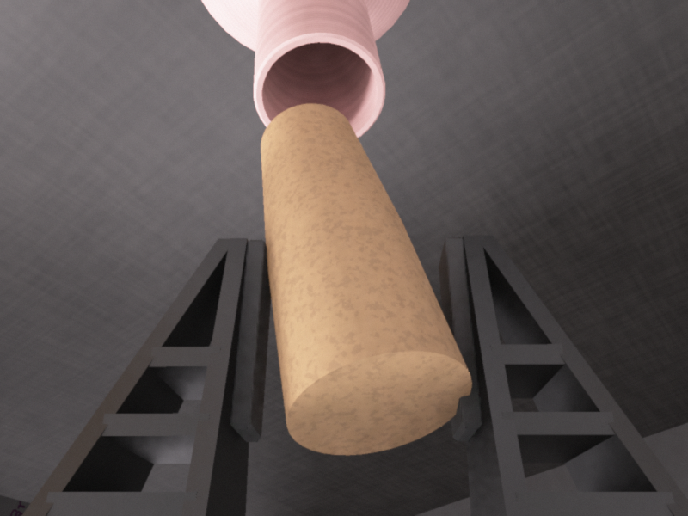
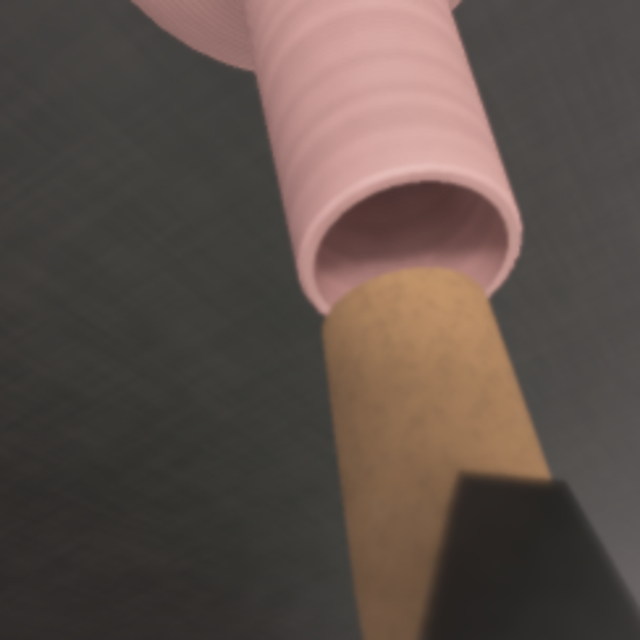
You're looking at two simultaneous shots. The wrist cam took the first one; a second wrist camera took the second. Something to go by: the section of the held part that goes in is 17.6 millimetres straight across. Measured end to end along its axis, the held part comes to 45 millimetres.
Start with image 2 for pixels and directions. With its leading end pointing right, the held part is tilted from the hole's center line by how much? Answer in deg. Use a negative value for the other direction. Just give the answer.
1
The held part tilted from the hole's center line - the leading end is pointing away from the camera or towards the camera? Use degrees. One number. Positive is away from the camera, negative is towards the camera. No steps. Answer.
-7
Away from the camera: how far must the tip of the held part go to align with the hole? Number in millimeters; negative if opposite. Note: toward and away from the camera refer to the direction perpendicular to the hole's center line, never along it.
3.2
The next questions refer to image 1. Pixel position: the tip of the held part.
[308, 145]
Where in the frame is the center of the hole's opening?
[320, 97]
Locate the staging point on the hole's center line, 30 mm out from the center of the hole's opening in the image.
[332, 229]
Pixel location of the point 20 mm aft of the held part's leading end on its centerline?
[332, 234]
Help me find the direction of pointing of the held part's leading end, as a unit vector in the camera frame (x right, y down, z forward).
[-0.20, -0.70, 0.68]
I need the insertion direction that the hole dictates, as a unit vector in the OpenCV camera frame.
[-0.08, -0.73, 0.68]
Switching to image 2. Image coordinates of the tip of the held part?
[405, 320]
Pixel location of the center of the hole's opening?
[412, 261]
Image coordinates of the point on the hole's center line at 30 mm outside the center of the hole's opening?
[490, 550]
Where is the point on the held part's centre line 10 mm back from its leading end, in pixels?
[430, 425]
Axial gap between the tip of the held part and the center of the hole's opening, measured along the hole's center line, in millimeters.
8.6 mm
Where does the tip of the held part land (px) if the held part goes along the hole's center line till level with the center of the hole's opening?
[385, 243]
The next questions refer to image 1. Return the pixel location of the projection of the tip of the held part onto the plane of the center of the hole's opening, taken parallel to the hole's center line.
[306, 113]
